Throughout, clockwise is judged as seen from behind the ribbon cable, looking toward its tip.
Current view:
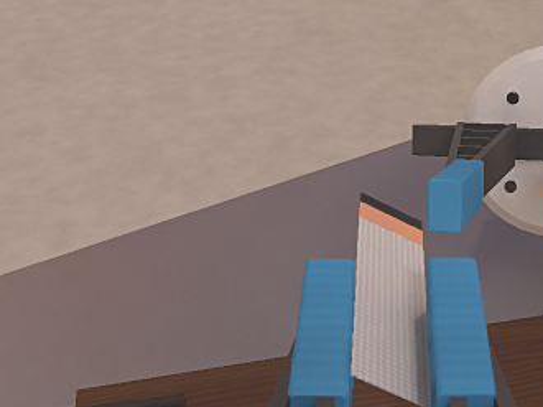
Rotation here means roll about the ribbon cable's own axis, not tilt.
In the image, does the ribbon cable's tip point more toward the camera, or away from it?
away

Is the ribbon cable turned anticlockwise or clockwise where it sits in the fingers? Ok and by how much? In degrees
clockwise, 30°

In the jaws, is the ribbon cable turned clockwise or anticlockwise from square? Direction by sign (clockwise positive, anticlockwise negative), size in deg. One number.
30
